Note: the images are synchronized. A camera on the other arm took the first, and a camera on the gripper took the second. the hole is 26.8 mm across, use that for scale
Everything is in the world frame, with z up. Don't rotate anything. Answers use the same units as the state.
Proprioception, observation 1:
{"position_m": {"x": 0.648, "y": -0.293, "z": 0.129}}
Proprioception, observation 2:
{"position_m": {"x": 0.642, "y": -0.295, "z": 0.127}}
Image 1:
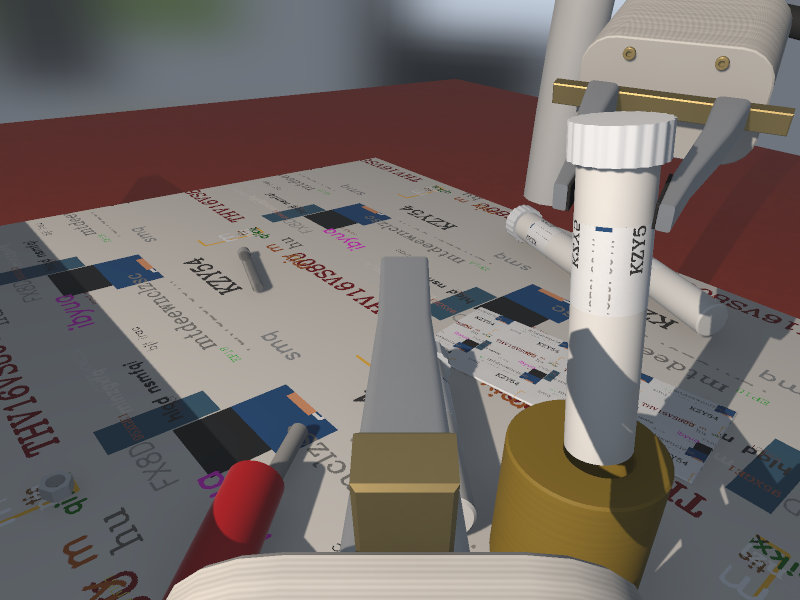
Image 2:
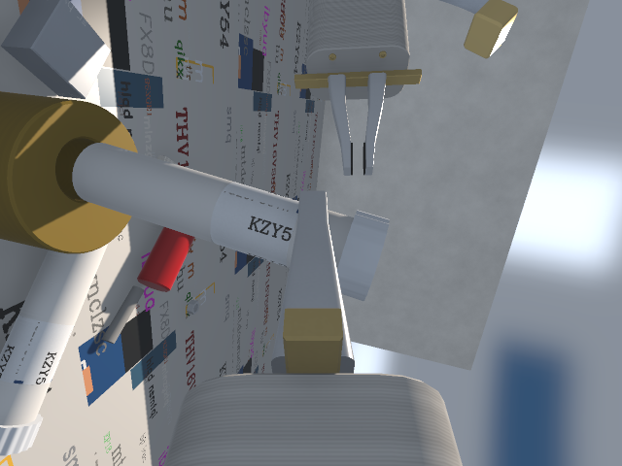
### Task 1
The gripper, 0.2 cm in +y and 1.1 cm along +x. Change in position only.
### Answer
{"x": 0.011, "y": 0.002, "z": 0.000}
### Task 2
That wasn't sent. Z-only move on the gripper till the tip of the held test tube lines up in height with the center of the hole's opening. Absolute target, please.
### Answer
{"x": 0.642, "y": -0.295, "z": 0.123}
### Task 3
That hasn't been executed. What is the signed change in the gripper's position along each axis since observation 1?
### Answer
{"x": -0.006, "y": -0.002, "z": -0.002}
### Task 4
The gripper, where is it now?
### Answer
{"x": 0.642, "y": -0.295, "z": 0.127}
